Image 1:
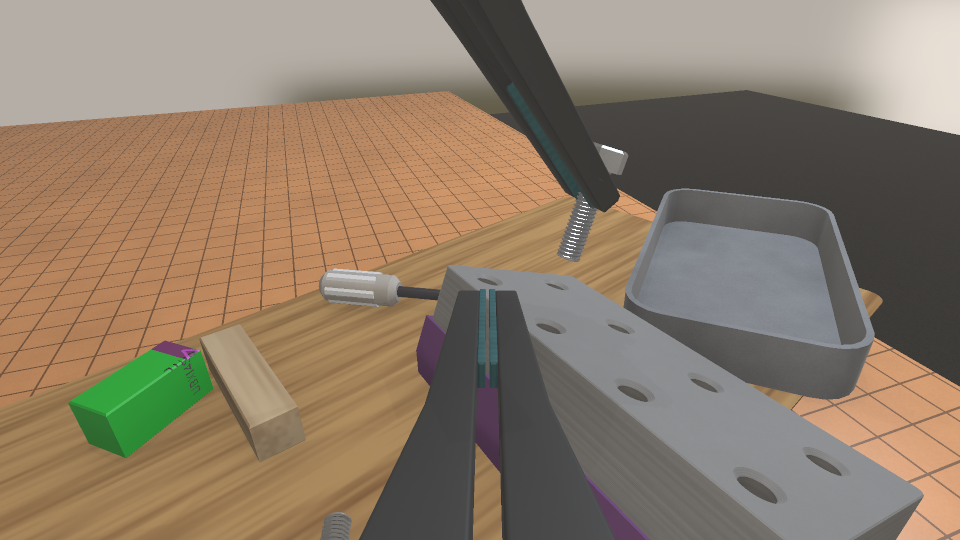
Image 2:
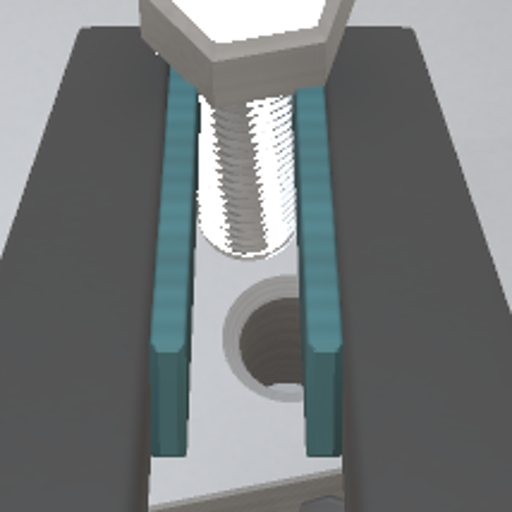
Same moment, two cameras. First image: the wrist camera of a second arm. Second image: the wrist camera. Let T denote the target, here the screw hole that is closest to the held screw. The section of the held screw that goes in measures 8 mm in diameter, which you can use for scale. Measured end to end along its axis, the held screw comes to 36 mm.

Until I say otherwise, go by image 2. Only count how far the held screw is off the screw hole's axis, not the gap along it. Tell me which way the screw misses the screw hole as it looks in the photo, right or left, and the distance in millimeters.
Left, 3.6 millimeters
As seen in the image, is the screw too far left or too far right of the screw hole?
Too far left
